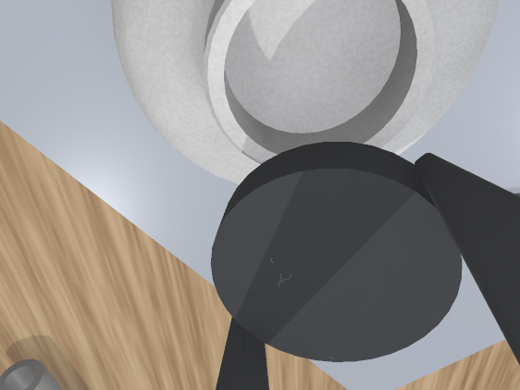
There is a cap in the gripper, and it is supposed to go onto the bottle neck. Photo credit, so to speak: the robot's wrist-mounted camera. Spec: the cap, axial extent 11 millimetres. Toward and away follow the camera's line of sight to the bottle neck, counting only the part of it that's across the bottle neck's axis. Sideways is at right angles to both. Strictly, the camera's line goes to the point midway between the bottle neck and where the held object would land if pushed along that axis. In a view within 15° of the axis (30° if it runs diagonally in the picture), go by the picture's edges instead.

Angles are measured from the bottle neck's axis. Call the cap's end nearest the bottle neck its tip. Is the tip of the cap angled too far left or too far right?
Too far right
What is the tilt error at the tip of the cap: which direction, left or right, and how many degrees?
Right, 10°
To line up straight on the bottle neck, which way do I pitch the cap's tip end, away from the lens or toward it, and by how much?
Toward the lens, 7°
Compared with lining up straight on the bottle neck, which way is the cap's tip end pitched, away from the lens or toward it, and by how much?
Away from the lens, 7°
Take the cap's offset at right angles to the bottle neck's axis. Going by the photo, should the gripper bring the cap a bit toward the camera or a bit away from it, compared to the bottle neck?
A bit toward the camera, 34.5 mm.
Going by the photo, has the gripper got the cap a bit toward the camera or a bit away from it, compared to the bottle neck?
A bit away from the camera, 34.5 mm.
